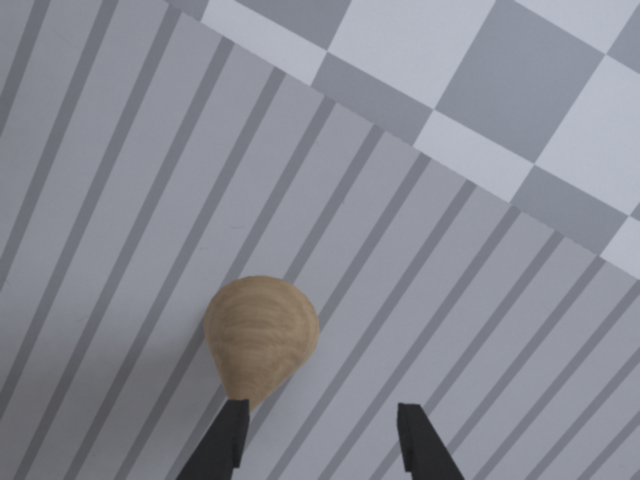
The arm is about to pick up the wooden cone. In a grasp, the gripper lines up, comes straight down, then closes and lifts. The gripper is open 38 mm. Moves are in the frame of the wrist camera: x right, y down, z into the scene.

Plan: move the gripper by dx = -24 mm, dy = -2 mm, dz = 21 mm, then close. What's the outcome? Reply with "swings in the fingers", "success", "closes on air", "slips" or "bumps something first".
success

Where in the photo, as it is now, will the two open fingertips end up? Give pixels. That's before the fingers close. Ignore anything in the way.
(179, 382) and (306, 385)

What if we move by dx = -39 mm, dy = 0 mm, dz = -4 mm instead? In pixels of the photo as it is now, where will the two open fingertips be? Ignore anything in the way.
(90, 414) and (241, 418)

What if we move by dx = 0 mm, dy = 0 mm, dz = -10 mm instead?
(244, 423) and (402, 426)

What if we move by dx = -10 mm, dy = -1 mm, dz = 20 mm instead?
(226, 385) and (354, 388)
